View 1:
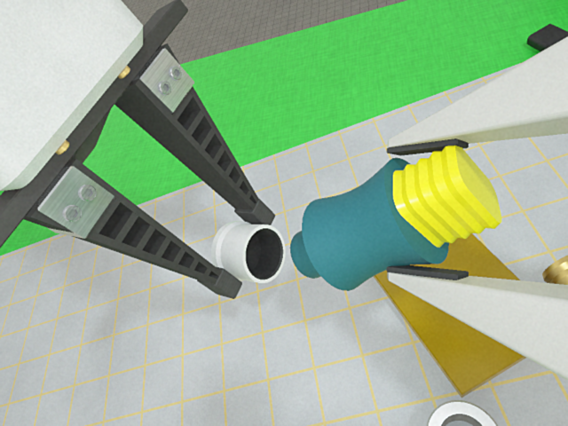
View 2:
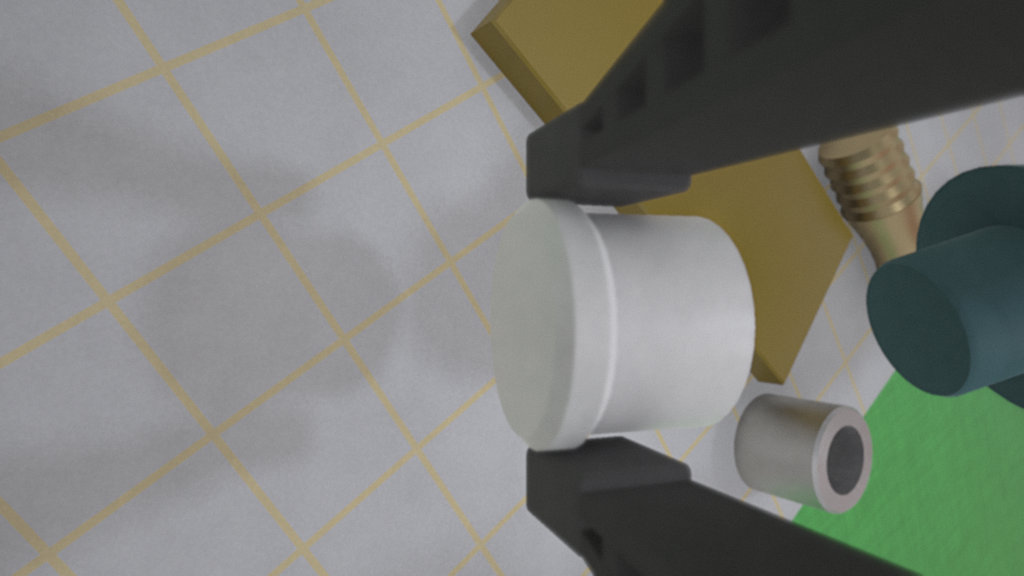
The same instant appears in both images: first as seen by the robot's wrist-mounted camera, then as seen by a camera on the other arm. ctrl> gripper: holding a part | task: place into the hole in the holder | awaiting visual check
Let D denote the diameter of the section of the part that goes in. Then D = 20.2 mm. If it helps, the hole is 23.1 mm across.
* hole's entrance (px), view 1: (265, 253)
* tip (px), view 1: (306, 255)
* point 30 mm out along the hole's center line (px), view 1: (313, 259)
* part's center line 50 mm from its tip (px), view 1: (414, 210)
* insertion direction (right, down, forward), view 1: [-0.71, 0.00, 0.70]
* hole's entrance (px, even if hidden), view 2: (688, 321)
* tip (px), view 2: (913, 329)
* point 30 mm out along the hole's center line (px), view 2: (869, 318)
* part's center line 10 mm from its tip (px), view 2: (977, 307)
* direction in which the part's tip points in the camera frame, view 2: [-0.95, 0.31, -0.07]
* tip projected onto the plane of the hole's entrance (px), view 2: (714, 334)
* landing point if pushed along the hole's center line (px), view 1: (256, 250)
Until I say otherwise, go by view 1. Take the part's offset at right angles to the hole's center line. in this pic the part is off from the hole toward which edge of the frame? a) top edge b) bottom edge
a
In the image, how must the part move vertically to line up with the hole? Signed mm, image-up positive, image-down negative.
-1 mm
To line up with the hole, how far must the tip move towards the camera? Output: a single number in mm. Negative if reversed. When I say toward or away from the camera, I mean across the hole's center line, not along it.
-6
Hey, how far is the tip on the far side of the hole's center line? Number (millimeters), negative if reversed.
-6
